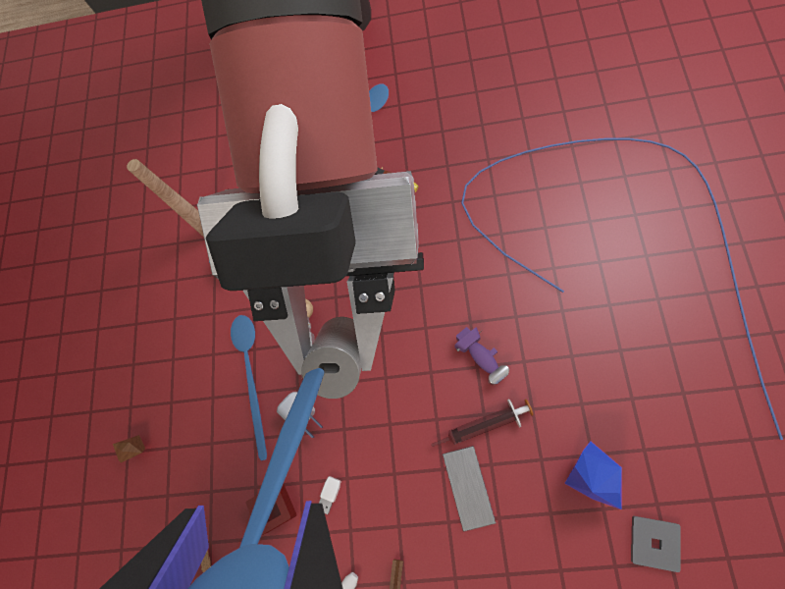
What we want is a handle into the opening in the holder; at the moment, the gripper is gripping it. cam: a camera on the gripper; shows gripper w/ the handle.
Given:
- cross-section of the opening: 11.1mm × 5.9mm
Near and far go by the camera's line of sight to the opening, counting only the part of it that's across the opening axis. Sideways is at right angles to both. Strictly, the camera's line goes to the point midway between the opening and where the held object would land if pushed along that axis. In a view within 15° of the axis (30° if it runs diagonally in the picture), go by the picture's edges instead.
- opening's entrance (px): (329, 368)
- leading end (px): (315, 371)
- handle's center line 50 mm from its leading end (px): (296, 420)
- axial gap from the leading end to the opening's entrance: 2.80 cm
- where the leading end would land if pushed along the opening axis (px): (327, 345)
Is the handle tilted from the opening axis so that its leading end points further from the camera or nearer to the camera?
further
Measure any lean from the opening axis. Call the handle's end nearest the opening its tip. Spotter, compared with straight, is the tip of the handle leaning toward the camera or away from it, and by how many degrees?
Away from the camera, 9°
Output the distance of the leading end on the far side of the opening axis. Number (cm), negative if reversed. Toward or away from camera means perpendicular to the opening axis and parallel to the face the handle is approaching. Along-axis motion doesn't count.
-1.17
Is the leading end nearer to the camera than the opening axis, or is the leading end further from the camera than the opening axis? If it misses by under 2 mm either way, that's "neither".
nearer
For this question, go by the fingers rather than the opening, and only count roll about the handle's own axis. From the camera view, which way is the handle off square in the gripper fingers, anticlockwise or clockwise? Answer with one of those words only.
anticlockwise
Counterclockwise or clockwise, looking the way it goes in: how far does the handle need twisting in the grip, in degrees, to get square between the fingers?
clockwise, 16 degrees
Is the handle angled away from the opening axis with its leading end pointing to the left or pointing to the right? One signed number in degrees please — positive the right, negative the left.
-1
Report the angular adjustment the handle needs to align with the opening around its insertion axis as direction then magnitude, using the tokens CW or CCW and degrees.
CW 16
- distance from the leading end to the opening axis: 1.28 cm
